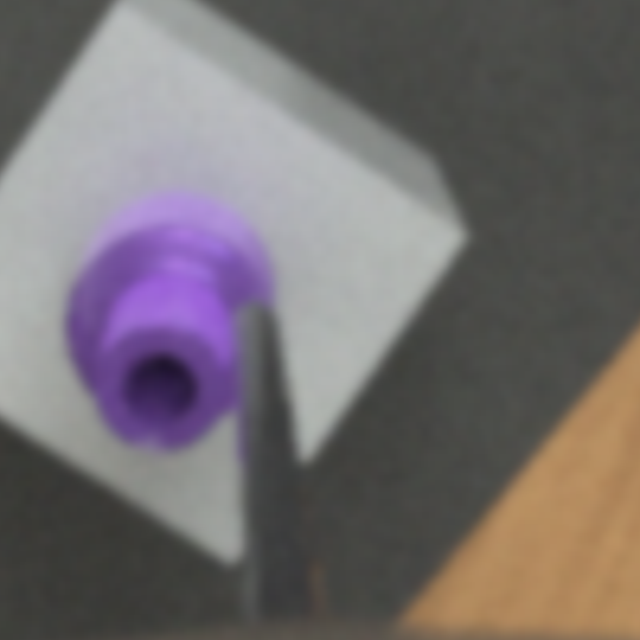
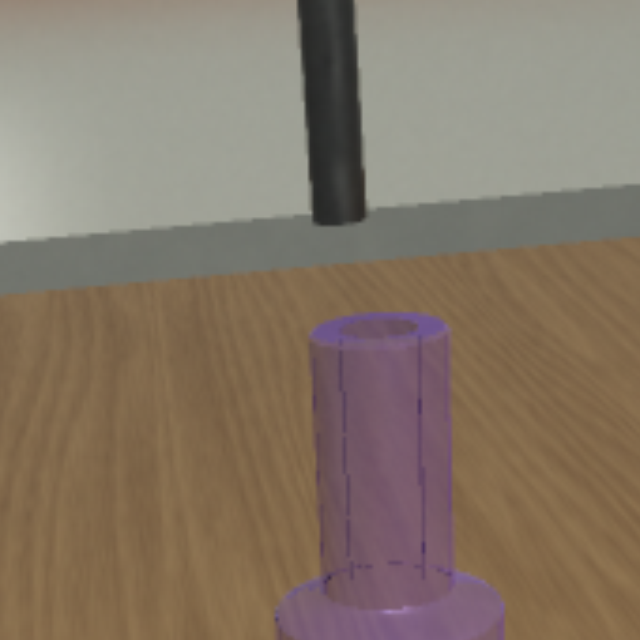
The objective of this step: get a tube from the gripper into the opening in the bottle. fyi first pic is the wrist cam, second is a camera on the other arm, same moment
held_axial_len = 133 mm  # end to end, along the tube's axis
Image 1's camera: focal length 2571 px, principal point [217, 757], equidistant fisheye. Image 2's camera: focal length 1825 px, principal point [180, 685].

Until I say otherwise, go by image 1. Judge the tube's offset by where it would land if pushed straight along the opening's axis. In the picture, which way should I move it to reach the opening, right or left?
left
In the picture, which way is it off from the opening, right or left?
right
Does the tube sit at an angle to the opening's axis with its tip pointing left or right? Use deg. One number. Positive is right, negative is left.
-1
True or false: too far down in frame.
False
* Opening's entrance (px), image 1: [160, 389]
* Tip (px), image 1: [255, 326]
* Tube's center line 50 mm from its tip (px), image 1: [267, 438]
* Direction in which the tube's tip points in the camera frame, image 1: [-0.01, -0.36, 0.93]
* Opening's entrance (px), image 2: [378, 328]
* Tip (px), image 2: [339, 219]
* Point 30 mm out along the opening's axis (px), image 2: [368, 46]
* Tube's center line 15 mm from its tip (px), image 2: [329, 65]
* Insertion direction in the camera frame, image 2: [0.08, 0.90, 0.42]
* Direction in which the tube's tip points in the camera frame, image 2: [0.10, 0.90, 0.43]
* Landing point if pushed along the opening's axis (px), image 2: [346, 365]
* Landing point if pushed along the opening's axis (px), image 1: [255, 299]
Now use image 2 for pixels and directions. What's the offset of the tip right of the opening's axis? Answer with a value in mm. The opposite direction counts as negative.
-3.7
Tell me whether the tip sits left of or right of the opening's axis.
Left
